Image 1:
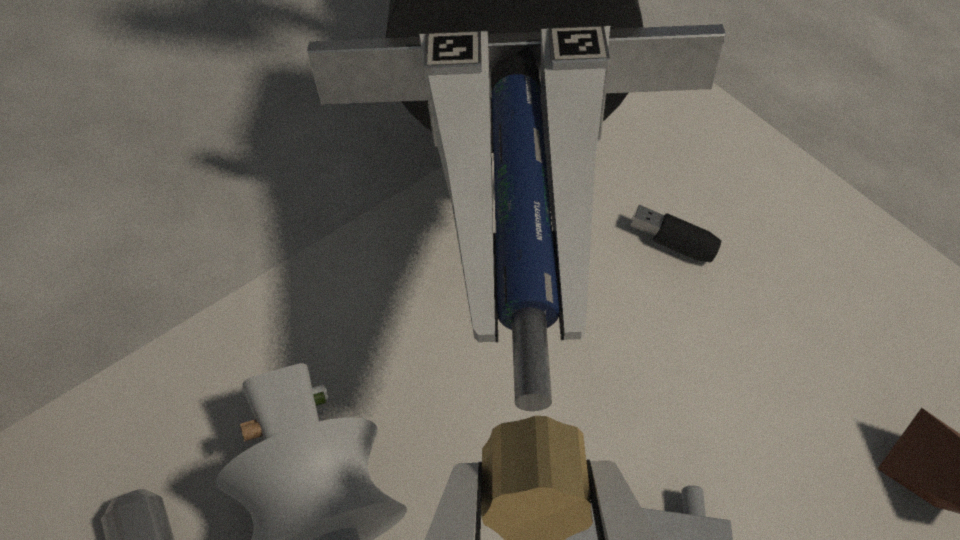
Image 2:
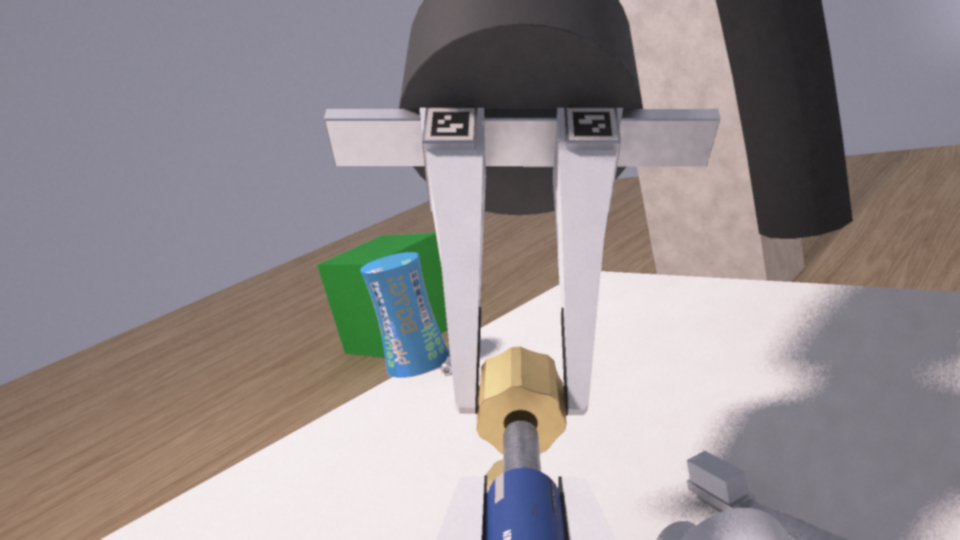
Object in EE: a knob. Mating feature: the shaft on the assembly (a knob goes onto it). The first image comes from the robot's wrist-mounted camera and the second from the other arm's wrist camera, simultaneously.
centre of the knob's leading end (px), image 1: [534, 446]
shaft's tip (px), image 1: [533, 402]
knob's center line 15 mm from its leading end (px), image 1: [537, 508]
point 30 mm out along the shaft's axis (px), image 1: [540, 536]
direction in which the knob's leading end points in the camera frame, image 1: [0.01, -0.69, 0.73]
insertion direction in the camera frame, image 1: [-0.01, -0.80, 0.61]
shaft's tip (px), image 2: [520, 436]
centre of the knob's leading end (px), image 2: [520, 423]
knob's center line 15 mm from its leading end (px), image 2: [520, 386]
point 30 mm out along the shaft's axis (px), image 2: [518, 377]
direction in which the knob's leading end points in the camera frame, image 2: [-0.04, 0.49, -0.87]
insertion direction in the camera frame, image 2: [-0.03, 0.34, -0.94]
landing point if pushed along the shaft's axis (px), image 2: [521, 444]
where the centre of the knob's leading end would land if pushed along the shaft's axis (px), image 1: [532, 407]
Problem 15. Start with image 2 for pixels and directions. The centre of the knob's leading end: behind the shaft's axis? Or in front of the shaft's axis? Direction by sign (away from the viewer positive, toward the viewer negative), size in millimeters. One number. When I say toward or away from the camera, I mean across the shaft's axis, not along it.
+2
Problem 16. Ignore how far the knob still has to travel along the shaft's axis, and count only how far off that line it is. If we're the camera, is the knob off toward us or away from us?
away from us
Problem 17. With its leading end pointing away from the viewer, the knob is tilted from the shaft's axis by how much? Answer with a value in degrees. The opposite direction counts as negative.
+9.4
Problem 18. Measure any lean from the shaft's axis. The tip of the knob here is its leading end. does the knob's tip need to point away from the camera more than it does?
no
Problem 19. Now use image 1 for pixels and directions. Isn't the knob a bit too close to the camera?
No
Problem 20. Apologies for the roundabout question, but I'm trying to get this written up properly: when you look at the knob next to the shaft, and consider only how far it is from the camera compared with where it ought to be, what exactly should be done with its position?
Move it closer to the camera
